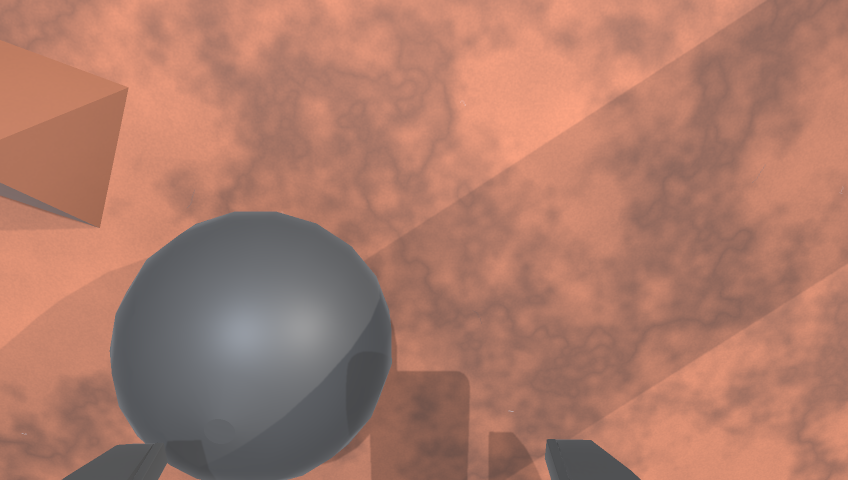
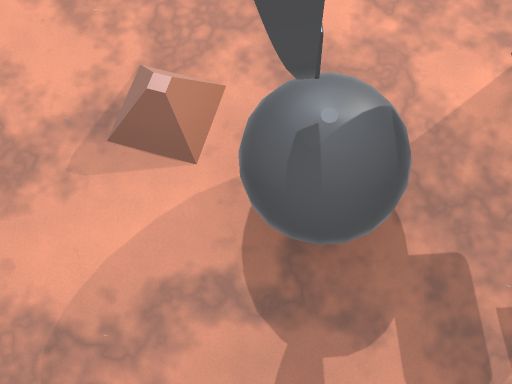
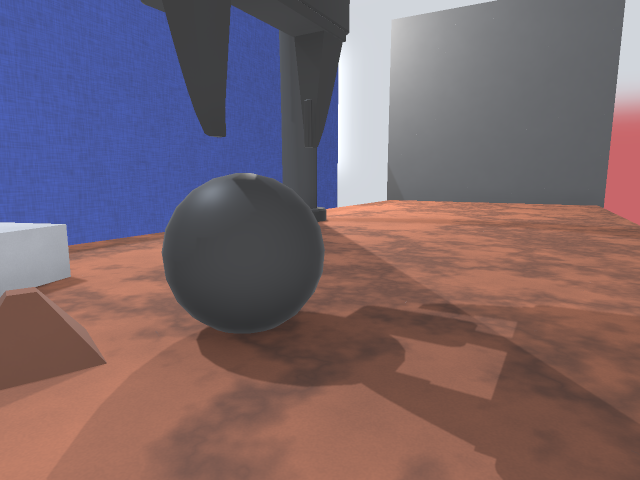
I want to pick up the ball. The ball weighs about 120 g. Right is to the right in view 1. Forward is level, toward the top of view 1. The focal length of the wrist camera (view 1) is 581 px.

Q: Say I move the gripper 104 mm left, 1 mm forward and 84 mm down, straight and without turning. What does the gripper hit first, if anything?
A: The ball
